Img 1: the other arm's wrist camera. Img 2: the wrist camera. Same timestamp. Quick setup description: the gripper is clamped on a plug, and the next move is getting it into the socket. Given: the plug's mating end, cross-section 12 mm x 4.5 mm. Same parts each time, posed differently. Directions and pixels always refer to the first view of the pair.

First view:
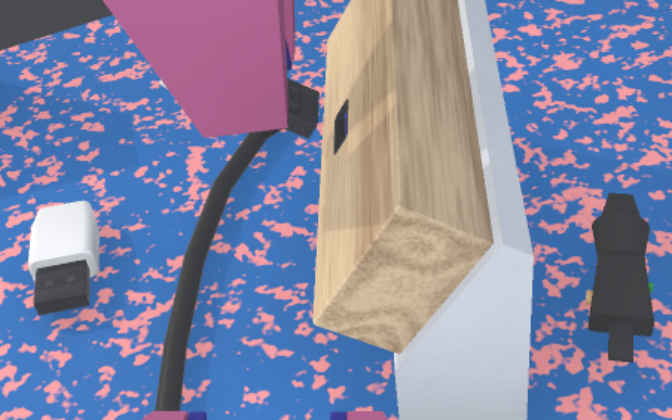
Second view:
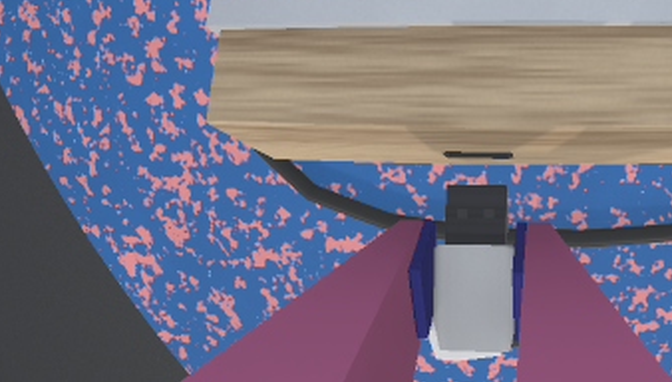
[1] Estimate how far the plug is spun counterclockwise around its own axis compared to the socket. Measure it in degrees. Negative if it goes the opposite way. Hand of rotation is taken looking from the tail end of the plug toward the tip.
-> 0

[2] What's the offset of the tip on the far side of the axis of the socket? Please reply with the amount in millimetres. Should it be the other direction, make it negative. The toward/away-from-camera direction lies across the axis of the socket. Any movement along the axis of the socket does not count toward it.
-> 0.0

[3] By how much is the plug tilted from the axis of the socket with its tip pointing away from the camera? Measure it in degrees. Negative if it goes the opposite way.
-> 0

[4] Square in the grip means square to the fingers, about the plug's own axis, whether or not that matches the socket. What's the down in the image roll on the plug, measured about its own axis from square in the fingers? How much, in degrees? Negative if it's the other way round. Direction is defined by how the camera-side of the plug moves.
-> 0

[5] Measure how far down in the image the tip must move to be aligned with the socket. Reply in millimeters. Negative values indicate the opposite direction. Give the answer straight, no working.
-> 0.0
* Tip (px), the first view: [314, 115]
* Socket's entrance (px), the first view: [341, 126]
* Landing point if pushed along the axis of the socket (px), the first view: [341, 126]

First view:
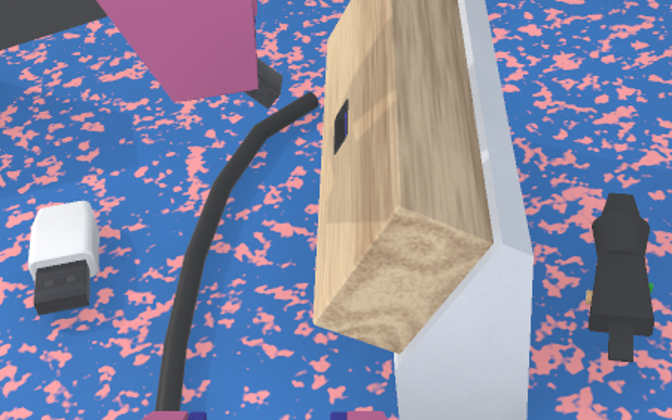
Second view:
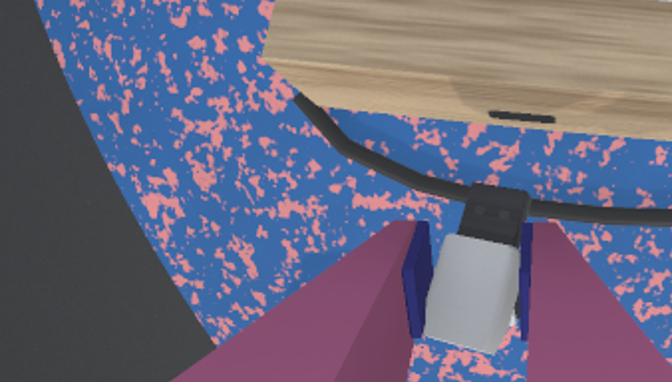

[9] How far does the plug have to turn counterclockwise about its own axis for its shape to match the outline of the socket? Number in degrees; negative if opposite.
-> -15

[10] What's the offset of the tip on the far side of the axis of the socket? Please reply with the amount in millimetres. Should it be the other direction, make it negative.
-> 2.0

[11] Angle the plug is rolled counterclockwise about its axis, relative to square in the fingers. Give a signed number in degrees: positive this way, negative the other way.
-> 13

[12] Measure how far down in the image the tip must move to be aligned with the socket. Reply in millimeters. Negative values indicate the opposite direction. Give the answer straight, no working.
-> 1.3
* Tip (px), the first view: [276, 92]
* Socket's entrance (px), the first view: [341, 126]
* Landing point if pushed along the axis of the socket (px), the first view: [341, 119]

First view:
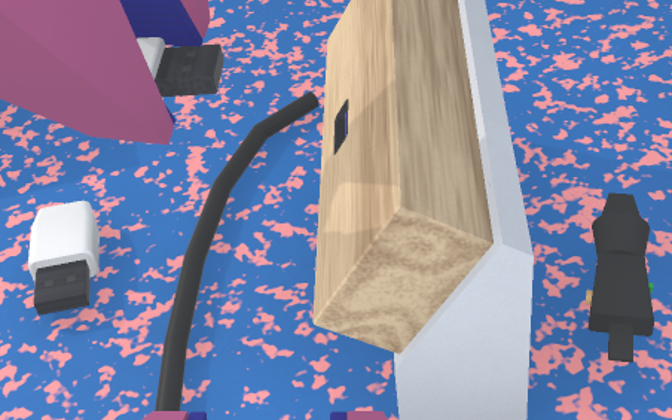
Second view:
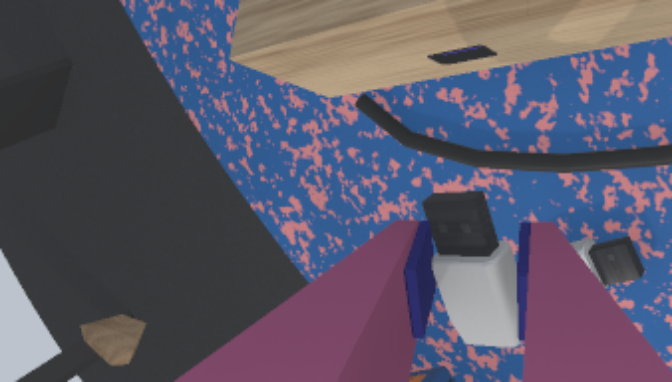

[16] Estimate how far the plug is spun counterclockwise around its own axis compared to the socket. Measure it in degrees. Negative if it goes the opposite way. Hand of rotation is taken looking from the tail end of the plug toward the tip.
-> -1

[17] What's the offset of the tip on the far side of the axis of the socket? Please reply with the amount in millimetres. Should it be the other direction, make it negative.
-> -0.8

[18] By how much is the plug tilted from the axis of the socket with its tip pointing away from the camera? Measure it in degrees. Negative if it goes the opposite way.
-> -21

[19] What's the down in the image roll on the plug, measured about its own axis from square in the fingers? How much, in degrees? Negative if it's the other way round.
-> -23

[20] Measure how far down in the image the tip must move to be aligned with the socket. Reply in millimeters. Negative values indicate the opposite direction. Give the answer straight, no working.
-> 1.3
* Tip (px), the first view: [218, 68]
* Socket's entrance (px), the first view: [341, 126]
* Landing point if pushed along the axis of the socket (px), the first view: [344, 121]

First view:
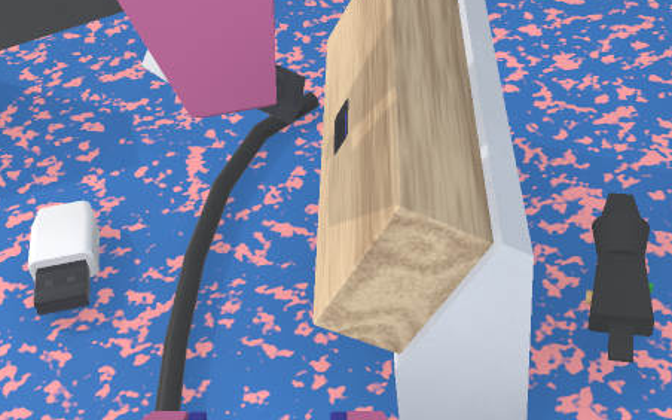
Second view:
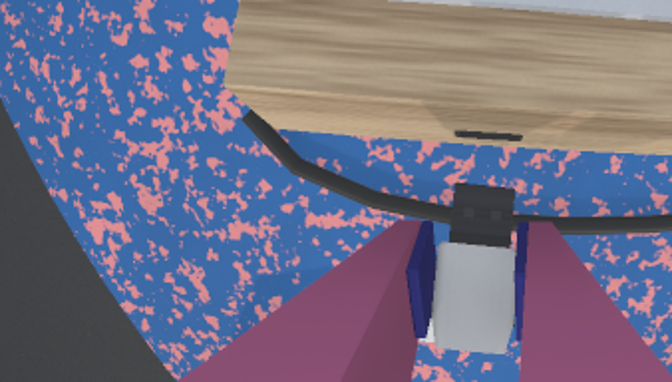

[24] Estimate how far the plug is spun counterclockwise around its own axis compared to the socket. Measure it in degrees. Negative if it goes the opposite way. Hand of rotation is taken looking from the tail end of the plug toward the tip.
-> -1

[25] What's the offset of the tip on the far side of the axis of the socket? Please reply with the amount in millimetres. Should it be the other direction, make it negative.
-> -1.0

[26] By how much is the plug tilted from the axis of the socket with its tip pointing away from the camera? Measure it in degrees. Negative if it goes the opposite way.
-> -2

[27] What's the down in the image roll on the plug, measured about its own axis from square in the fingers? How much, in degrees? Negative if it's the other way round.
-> 7

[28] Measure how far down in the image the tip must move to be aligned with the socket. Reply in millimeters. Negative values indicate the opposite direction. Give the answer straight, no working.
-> 1.6
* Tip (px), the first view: [299, 100]
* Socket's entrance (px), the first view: [341, 126]
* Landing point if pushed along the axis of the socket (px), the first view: [345, 119]

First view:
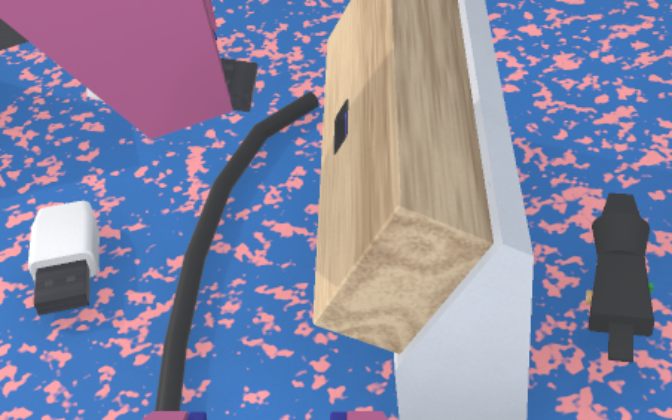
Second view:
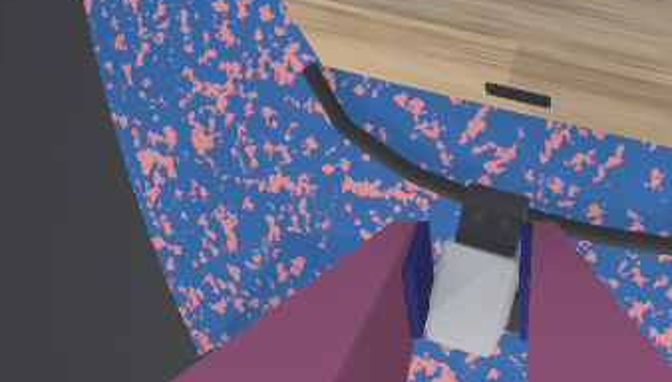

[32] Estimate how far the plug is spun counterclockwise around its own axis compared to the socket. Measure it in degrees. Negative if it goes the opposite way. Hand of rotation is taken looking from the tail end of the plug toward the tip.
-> 0

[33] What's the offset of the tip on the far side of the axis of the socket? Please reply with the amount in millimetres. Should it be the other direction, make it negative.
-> -2.7

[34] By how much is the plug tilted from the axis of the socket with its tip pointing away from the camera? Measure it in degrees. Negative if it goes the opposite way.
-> -13

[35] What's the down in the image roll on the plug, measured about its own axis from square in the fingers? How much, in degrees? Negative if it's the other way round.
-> -4

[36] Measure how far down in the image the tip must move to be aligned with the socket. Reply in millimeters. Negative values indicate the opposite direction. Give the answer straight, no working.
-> 0.5
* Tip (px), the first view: [254, 87]
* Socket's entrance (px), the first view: [341, 126]
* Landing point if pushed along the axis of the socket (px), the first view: [345, 125]
